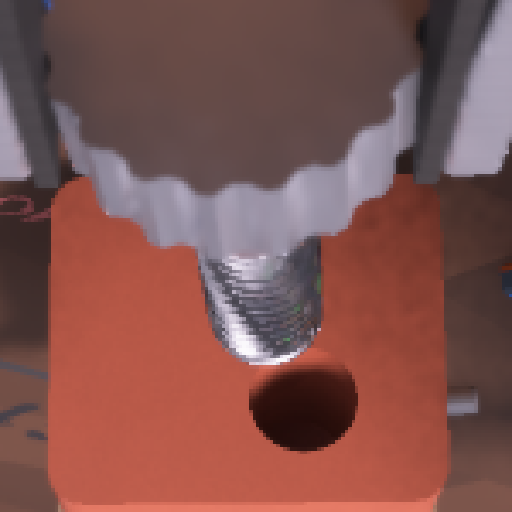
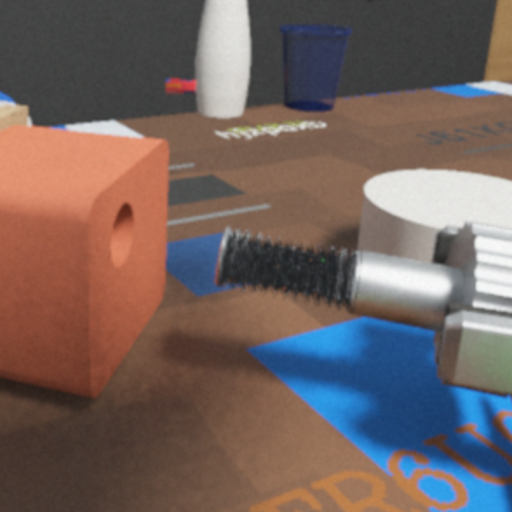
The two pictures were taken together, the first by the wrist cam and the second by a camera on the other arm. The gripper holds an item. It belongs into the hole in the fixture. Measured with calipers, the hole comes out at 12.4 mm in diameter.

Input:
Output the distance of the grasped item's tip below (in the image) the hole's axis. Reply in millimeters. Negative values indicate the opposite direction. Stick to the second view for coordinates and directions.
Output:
1.2

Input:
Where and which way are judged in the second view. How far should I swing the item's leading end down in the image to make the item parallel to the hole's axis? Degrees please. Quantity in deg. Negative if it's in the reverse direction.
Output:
2

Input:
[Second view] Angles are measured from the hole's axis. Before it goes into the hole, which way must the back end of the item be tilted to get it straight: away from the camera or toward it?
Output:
The back end must be tilted 5° toward the camera.

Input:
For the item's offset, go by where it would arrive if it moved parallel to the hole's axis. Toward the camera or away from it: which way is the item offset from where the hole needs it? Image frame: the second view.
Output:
Away

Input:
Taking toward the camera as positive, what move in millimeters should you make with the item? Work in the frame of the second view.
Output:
5.5 mm
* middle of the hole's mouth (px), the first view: (303, 399)
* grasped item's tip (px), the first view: (266, 315)
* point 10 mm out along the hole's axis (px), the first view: (306, 371)
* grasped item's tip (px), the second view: (221, 256)
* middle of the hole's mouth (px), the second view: (122, 234)
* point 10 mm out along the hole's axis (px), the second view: (173, 242)
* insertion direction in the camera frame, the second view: [-0.94, -0.11, 0.31]
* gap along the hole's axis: 18.2 mm
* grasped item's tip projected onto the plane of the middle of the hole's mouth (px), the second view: (130, 242)
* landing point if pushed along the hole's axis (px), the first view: (264, 370)

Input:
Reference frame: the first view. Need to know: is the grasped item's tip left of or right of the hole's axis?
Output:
left
